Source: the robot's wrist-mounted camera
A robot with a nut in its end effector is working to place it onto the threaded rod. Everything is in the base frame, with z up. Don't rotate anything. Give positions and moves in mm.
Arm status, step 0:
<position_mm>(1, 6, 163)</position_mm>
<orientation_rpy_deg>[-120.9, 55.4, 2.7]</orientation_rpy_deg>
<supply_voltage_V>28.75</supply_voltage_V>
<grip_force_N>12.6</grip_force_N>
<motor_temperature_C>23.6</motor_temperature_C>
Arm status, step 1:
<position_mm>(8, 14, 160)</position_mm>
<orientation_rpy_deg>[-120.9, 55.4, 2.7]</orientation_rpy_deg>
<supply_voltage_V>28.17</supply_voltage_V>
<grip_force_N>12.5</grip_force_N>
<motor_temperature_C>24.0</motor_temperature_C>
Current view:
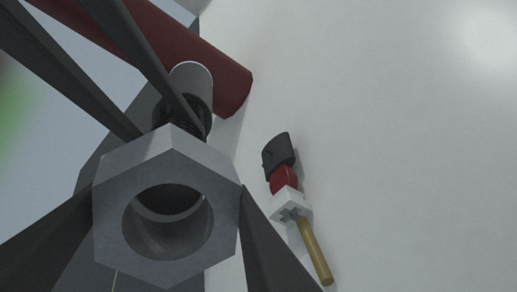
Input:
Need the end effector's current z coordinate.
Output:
160
